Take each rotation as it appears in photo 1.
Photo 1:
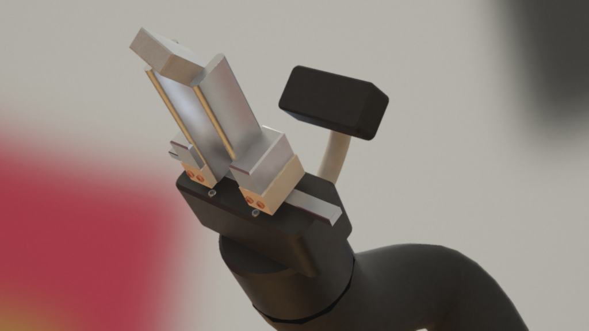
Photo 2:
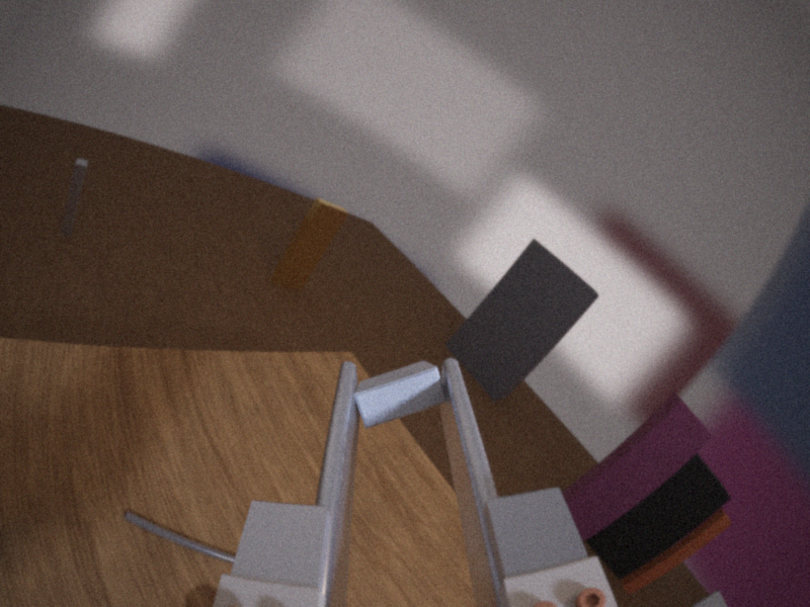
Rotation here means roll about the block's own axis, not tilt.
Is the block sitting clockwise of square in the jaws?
yes
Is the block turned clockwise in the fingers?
yes
